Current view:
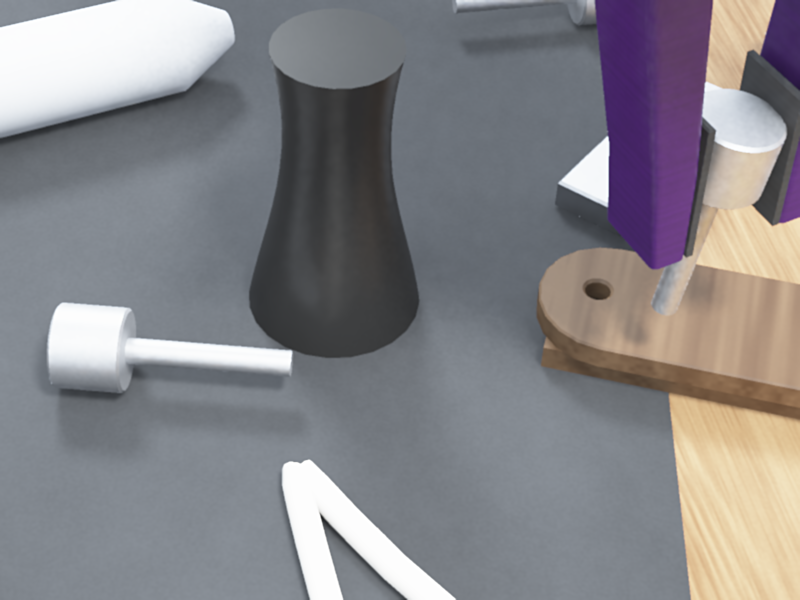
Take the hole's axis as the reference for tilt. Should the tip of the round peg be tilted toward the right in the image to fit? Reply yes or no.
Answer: yes
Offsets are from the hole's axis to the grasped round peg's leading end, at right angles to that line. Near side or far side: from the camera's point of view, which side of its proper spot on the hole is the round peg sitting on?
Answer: Near side
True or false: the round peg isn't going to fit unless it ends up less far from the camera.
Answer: False
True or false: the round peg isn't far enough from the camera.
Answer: True
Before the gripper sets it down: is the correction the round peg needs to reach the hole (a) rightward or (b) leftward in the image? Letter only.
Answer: b
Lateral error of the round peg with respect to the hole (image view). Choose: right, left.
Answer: Right
